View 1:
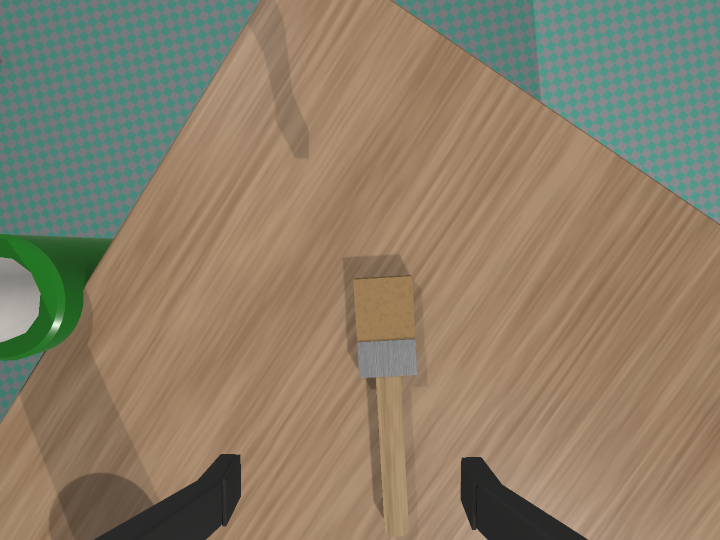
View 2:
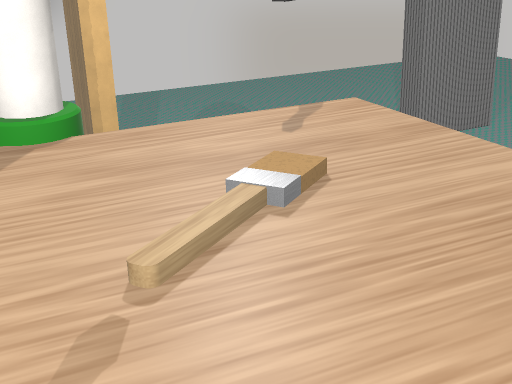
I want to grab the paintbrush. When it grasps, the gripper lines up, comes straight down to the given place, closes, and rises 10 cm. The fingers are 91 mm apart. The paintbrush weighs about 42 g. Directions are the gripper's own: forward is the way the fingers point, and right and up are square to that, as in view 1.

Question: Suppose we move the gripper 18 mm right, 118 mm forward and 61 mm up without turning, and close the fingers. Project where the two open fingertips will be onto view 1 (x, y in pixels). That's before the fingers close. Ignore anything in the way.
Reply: (318, 294) and (444, 295)

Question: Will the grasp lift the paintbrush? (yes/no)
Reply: yes
